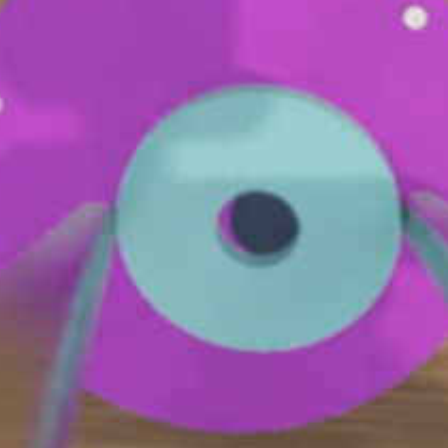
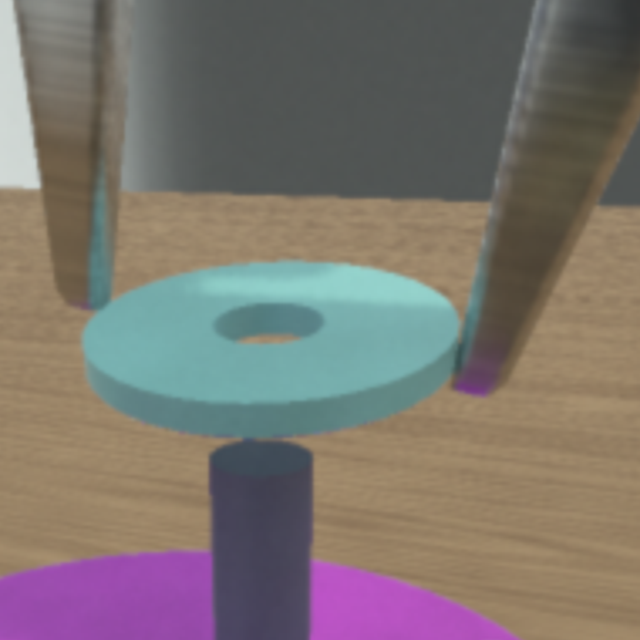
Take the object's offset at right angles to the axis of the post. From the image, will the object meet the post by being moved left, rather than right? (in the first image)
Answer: No
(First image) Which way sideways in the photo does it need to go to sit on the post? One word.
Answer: right
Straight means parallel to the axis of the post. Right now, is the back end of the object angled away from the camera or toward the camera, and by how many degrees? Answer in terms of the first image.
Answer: Away from the camera, 7.3 degrees
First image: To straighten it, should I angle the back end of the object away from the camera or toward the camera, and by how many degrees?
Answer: Toward the camera, 7.3 degrees
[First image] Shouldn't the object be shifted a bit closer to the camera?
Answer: No
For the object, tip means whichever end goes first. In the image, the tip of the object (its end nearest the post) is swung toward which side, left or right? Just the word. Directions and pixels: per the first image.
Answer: left
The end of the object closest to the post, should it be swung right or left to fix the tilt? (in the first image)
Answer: It should be swung right.
